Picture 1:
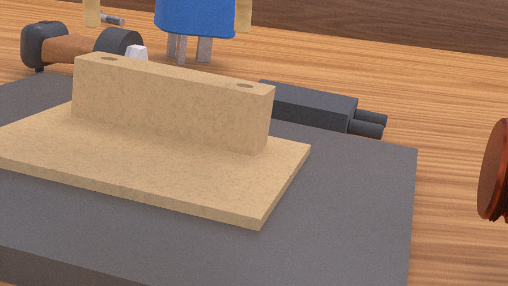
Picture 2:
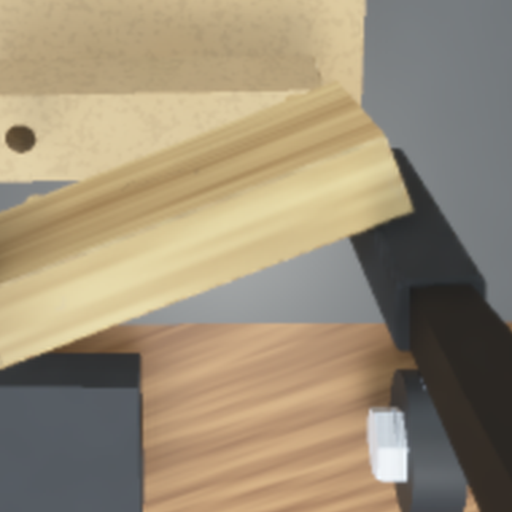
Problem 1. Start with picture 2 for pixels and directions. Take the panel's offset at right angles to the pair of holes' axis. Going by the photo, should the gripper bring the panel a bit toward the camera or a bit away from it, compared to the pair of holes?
A bit away from the camera, 2.0 mm.
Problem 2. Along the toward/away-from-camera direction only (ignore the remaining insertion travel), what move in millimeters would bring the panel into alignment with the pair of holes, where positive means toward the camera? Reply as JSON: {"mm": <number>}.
{"mm": -2.0}
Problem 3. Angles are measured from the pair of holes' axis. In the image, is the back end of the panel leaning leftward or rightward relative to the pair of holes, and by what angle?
Rightward, 2°
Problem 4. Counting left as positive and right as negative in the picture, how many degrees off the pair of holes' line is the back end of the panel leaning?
-2°
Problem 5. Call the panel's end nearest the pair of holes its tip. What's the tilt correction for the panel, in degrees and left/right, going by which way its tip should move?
2° right
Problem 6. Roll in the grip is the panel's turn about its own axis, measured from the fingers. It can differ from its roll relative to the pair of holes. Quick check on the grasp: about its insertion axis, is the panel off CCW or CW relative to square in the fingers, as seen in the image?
CCW
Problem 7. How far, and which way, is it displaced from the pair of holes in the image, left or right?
3.2 mm right
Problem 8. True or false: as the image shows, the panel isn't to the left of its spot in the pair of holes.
True
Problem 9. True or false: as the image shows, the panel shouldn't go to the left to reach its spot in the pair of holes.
False
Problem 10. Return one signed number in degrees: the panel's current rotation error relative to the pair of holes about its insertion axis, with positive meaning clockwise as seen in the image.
-20
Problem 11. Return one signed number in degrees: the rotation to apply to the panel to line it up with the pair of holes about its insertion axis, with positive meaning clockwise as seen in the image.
20
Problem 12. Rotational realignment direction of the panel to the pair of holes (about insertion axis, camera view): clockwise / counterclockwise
clockwise
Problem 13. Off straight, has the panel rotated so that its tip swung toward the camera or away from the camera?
Away from the camera
